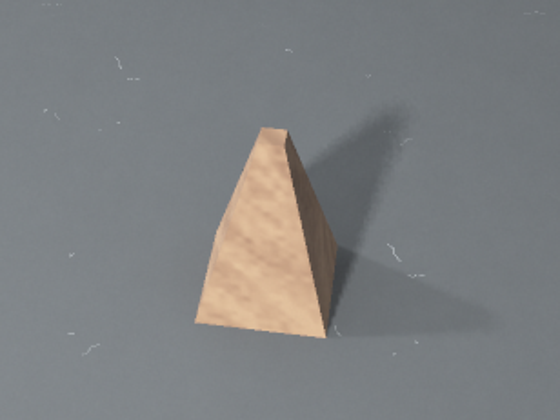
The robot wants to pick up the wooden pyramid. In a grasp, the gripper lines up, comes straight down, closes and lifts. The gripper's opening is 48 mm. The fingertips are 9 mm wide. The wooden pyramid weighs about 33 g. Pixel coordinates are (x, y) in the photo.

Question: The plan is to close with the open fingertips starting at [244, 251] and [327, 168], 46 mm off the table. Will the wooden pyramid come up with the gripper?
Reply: No
